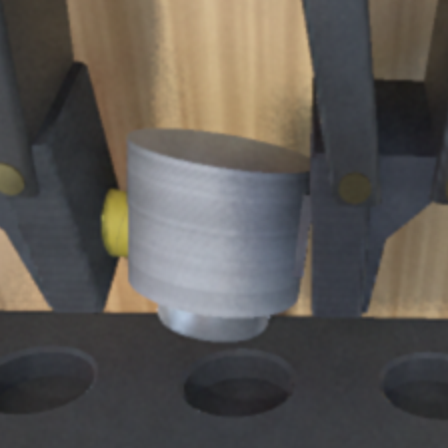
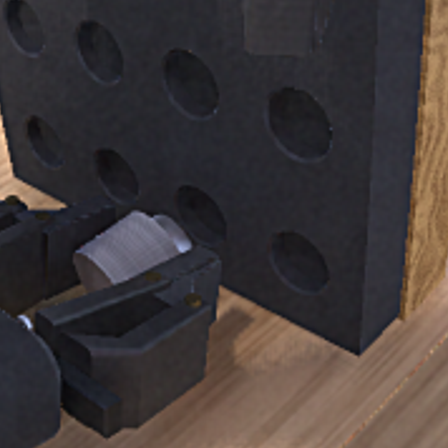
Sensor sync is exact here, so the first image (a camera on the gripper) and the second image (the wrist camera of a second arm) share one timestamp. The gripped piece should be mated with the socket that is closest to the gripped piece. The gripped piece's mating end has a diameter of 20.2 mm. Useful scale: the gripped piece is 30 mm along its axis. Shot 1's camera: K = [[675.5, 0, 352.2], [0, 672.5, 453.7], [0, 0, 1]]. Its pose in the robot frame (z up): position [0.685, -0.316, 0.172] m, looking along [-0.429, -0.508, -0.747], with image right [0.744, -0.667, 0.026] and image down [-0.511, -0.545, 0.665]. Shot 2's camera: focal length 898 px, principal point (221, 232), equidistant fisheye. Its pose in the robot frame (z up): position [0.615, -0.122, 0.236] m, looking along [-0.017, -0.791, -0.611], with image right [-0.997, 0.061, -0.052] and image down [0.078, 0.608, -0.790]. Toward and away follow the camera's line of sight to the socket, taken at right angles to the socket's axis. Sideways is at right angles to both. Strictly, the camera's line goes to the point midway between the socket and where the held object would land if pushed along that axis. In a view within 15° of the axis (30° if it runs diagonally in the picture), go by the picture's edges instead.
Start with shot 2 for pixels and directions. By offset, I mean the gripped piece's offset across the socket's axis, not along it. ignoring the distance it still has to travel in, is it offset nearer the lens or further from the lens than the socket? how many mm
nearer the lens, 3.4 mm
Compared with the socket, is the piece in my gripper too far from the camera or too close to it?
It's too close to the camera.
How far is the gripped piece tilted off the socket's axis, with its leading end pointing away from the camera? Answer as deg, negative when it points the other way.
-12
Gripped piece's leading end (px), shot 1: (213, 319)
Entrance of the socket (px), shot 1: (238, 380)
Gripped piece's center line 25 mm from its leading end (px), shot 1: (222, 180)
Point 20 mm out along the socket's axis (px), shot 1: (230, 292)
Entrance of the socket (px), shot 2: (199, 217)
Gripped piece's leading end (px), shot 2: (175, 239)
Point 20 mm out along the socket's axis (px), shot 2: (158, 247)
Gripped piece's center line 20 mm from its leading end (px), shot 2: (127, 274)
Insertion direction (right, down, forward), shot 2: [0.65, -0.49, 0.58]
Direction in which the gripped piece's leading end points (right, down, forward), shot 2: [0.73, -0.55, 0.40]
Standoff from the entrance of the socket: 15.0 mm
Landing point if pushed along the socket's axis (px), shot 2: (206, 216)
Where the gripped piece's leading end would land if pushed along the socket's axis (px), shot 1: (220, 384)
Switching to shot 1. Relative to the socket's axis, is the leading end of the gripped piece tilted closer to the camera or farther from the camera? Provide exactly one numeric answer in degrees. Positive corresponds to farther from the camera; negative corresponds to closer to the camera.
-7
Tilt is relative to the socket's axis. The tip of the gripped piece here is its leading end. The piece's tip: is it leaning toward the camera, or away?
toward
